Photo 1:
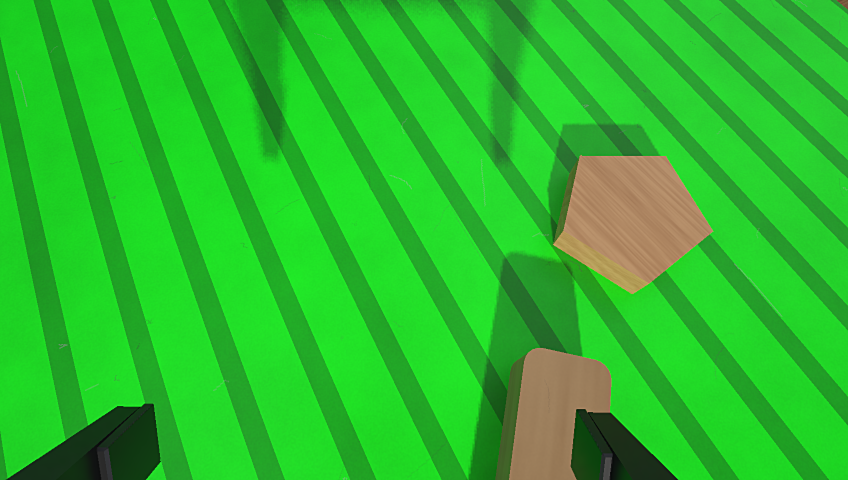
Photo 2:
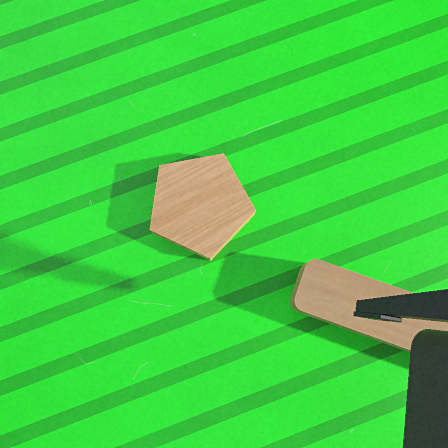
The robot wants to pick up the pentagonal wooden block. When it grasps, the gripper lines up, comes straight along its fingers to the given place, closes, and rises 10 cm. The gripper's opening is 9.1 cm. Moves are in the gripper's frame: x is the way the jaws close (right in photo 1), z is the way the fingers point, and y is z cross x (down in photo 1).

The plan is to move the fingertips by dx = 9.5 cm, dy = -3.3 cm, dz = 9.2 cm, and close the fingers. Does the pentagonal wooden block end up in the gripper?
Yes.

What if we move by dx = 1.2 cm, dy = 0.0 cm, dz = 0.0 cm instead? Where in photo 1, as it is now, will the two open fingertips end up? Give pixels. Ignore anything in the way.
(213, 432) and (626, 438)

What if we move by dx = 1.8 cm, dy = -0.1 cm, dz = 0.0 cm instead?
(240, 430) and (654, 435)
